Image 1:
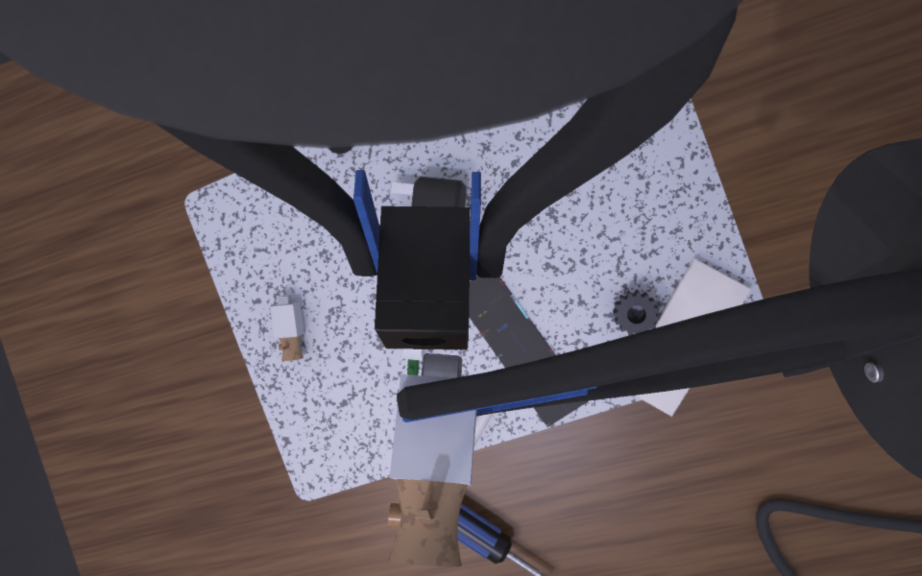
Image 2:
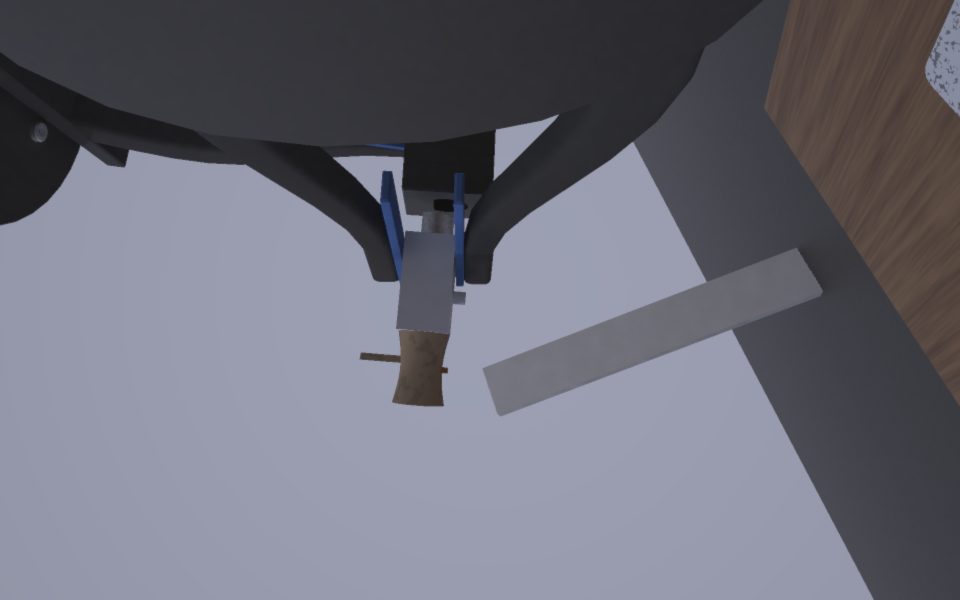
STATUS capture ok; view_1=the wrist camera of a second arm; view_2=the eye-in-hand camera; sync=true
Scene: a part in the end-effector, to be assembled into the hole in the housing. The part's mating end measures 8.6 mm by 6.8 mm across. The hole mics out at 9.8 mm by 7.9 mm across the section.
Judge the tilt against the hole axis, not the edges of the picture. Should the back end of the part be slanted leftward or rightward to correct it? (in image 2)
It should be slanted rightward.
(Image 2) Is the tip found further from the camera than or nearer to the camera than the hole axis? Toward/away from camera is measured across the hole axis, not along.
Nearer
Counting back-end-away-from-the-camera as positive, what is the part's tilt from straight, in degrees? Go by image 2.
4 degrees
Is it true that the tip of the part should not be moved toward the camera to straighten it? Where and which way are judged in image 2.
Yes
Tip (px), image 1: x=443, y=356
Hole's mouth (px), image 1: x=424, y=341
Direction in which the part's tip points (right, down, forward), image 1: [0.08, -0.94, 0.32]
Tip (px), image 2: x=435, y=216
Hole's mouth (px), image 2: x=446, y=205
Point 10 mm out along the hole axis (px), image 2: x=444, y=248
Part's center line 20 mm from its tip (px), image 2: x=426, y=306
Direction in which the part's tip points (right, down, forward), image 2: [0.08, -0.99, 0.11]
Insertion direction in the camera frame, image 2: [0.04, -0.98, 0.17]
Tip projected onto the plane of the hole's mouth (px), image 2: x=436, y=199
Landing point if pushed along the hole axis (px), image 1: x=443, y=339
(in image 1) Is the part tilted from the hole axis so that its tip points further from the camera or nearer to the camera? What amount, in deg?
Further, 2°
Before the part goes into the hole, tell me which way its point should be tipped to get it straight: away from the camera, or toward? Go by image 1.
Toward
